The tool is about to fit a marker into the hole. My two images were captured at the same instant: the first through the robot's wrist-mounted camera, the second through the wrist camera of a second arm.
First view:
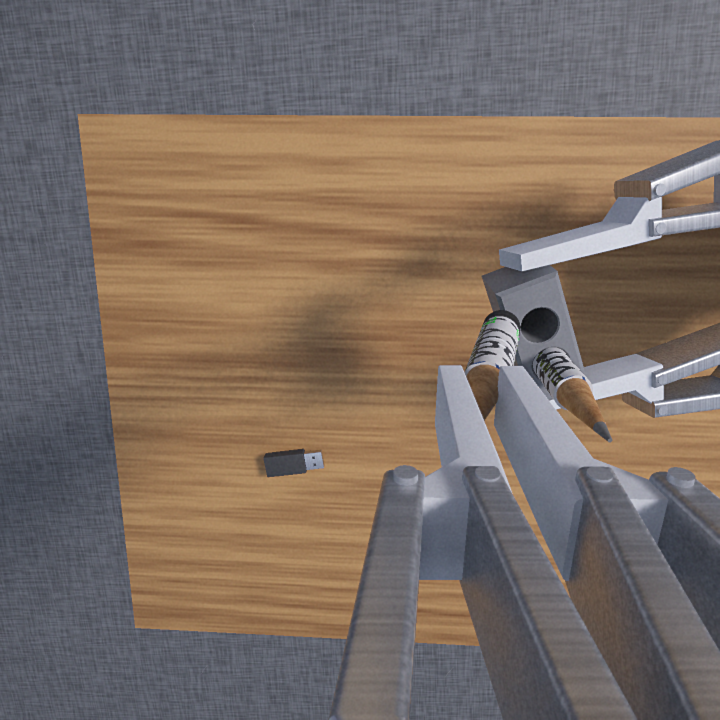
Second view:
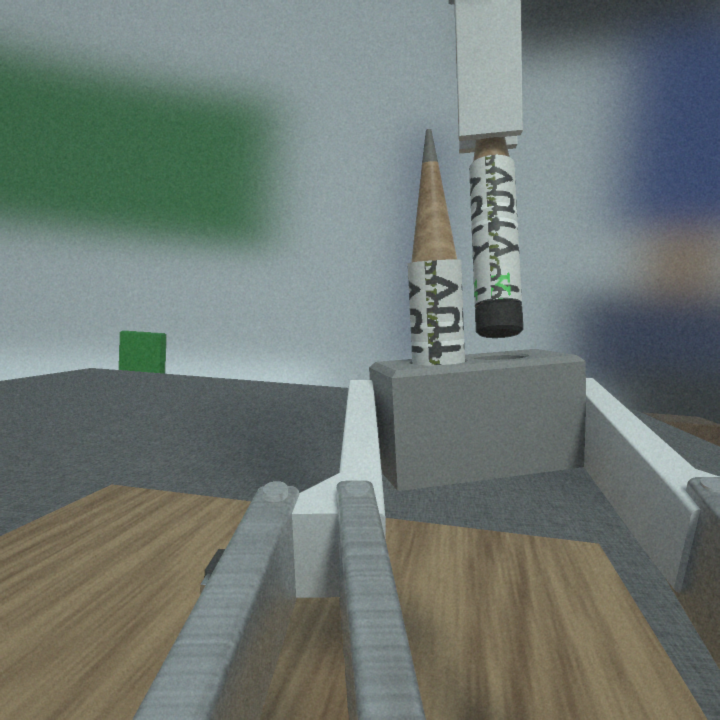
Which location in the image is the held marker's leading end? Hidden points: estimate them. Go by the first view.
(501, 326)
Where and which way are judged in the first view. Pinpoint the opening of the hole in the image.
(539, 325)
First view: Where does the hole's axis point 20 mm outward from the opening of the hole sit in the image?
(555, 344)
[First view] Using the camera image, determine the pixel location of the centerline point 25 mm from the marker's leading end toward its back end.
(495, 349)
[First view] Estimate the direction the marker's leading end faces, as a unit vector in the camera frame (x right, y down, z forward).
[0.30, -0.36, 0.88]
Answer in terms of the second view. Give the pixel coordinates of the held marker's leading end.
(499, 333)
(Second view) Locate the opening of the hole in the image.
(499, 356)
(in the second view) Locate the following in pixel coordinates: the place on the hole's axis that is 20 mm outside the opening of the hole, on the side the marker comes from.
(497, 282)
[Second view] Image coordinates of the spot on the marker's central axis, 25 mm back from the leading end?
(495, 254)
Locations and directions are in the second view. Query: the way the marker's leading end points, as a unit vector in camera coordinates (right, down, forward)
[0.00, 0.98, -0.19]
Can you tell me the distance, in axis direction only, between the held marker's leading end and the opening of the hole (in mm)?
4.9
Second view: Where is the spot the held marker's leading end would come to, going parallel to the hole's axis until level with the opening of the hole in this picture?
(500, 350)
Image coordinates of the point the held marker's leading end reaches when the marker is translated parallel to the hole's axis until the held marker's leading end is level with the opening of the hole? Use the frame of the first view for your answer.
(498, 322)
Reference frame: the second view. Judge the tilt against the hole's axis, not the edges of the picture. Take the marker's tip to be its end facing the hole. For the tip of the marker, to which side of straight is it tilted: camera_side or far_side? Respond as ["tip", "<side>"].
["tip", "camera_side"]
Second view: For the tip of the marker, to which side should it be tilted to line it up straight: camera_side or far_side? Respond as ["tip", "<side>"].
["tip", "far_side"]
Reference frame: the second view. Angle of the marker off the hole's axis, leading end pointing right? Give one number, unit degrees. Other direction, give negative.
1
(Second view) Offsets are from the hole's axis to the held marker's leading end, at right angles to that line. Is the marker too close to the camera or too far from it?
Too far
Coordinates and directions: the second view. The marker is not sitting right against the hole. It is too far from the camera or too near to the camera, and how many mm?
Too far from the camera, by 16.1 mm.
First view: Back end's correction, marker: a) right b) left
a
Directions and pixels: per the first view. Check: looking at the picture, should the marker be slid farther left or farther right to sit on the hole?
Farther right
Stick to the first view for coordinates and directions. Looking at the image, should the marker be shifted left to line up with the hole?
No
